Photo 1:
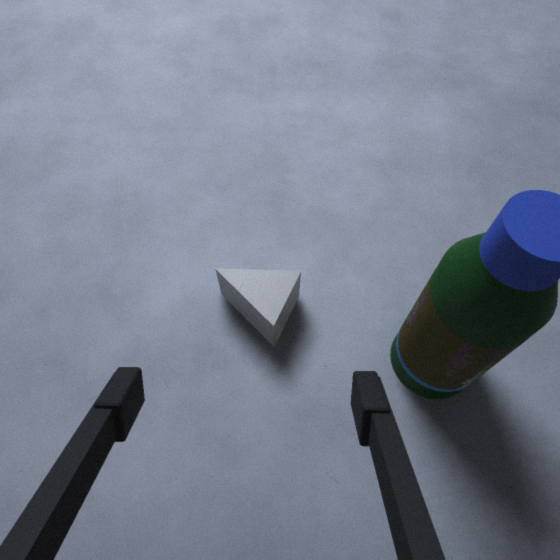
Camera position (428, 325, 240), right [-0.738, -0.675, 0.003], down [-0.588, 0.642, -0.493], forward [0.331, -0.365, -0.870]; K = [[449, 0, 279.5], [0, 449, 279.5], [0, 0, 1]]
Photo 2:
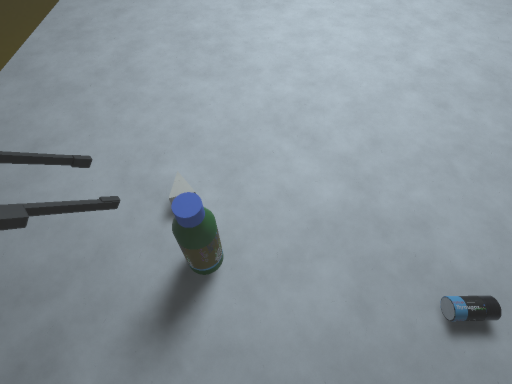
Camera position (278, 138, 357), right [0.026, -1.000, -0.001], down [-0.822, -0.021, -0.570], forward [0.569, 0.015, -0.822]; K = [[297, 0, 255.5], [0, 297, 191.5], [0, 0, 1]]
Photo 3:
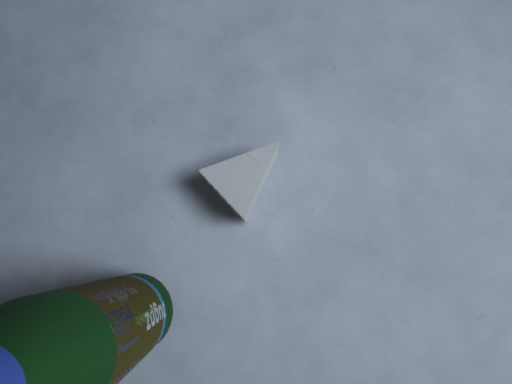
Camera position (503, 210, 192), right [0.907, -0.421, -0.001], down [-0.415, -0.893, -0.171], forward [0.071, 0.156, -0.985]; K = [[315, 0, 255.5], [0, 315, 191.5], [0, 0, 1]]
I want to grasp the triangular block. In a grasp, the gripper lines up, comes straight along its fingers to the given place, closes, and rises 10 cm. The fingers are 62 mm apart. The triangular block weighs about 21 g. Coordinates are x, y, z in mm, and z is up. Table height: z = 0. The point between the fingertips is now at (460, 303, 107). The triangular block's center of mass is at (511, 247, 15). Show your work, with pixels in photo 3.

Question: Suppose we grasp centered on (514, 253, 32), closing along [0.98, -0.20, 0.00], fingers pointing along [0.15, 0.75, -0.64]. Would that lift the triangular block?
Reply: Open fingertips: (184, 175) and (299, 149)
Their height above the table: 32 mm
Way in: clear.
The fingers overlap it by 2 mm from their tips.
They meet a corner or a slope.
That's too steep for friction to hold.
Answer: No.
